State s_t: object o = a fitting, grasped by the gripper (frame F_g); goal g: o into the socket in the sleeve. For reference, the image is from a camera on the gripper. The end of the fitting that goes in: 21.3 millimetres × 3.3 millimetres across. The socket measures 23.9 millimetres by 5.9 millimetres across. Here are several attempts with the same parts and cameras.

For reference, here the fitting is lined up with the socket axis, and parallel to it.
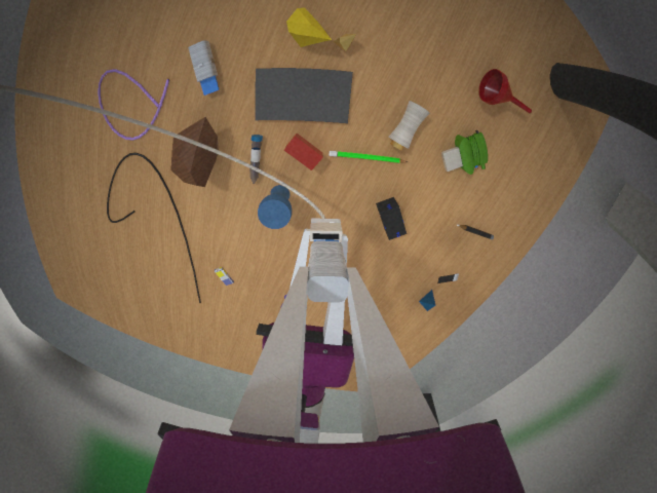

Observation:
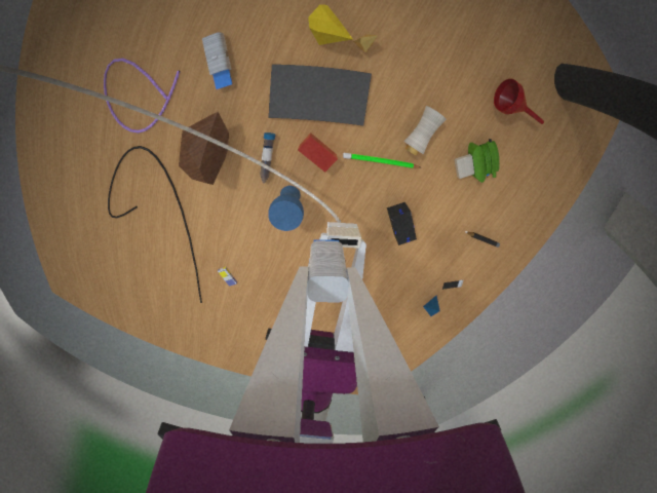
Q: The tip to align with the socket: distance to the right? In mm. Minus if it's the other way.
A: +15.6
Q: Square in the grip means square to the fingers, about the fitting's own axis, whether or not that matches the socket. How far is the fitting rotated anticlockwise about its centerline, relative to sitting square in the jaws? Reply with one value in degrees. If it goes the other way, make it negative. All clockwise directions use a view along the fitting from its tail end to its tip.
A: 0.0
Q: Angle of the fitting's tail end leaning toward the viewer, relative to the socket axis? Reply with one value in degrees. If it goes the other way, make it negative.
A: 0.0
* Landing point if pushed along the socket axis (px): [326, 240]

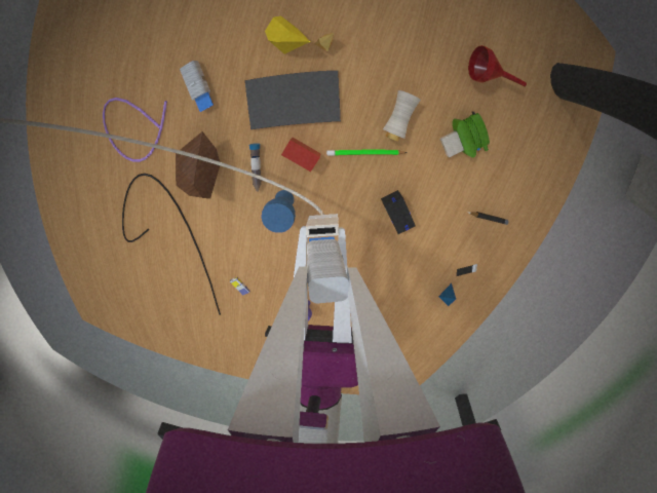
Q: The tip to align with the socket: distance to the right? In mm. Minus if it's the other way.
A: -0.7
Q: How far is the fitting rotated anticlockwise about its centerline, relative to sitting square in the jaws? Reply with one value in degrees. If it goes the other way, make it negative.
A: +4.6
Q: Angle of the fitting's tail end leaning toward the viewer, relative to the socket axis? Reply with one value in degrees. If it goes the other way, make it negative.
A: -3.6
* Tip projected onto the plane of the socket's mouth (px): [322, 234]

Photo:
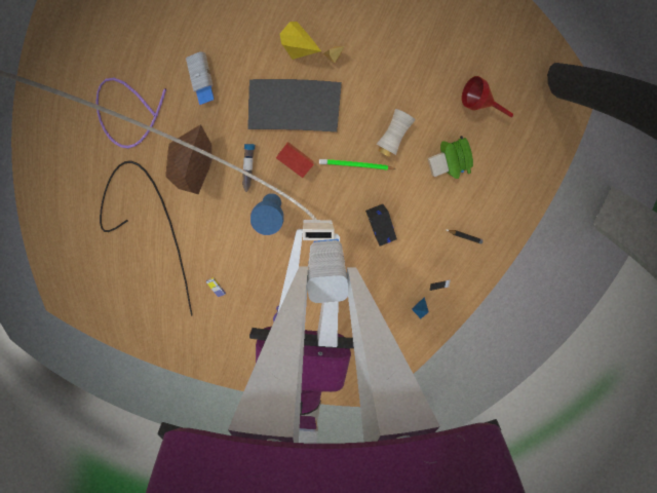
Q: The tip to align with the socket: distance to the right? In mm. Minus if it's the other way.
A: -6.1
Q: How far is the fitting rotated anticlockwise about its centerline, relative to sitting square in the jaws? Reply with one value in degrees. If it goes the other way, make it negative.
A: +7.0
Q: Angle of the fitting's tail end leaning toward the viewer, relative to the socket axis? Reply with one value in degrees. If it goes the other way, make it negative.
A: -4.4
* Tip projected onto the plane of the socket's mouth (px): [325, 235]
